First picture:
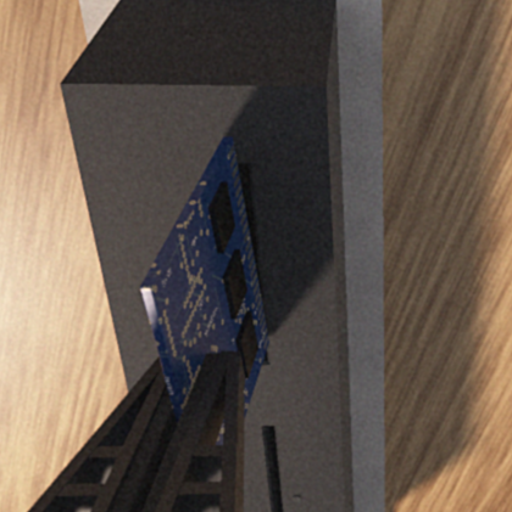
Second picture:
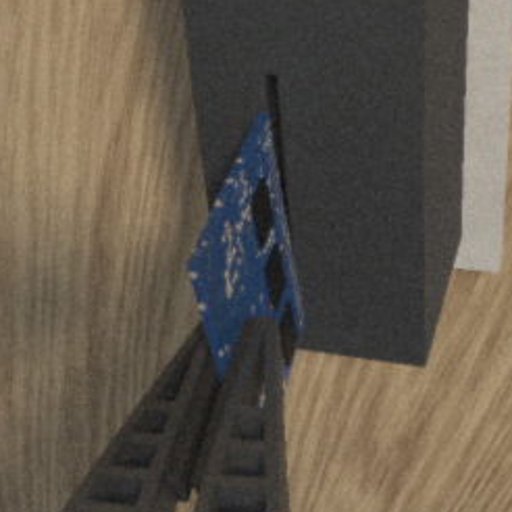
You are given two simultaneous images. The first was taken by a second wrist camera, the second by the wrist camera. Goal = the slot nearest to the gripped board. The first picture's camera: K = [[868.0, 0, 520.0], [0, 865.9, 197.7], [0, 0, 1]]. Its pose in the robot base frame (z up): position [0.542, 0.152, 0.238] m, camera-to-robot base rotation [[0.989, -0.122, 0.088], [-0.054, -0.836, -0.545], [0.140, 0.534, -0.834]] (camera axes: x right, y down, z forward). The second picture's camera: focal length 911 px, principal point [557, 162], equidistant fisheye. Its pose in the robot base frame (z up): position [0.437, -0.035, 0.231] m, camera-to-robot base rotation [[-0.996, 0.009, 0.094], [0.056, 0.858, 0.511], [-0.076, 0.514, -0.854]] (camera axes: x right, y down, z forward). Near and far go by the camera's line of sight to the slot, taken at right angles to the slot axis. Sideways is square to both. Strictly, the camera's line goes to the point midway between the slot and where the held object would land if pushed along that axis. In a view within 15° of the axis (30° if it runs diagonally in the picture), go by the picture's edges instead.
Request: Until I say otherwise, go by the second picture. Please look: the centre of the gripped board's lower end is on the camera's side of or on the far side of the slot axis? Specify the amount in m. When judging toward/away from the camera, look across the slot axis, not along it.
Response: far side, 0.0054 m
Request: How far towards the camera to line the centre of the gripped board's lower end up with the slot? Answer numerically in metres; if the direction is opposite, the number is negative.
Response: 0.0054
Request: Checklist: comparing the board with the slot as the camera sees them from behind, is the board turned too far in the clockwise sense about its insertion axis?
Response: No
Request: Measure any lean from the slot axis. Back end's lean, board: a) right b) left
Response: a
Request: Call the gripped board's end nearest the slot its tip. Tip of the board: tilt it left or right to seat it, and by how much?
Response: Right by 6°
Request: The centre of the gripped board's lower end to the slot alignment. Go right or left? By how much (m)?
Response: left, 0.0034 m
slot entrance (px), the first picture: [252, 271]
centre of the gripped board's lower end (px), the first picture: [248, 246]
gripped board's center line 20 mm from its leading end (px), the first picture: [220, 313]
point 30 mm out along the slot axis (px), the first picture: [231, 380]
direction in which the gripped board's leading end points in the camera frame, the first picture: [-0.03, -0.53, 0.85]
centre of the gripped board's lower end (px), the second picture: [283, 222]
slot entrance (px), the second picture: [279, 192]
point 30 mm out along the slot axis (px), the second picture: [221, 293]
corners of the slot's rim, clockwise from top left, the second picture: [263, 75], [275, 76], [296, 293], [286, 291]
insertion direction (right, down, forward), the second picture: [0.08, -0.51, 0.85]
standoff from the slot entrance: 0.0005 m
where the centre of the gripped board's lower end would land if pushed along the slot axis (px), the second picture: [284, 221]
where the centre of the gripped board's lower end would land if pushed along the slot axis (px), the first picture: [248, 244]
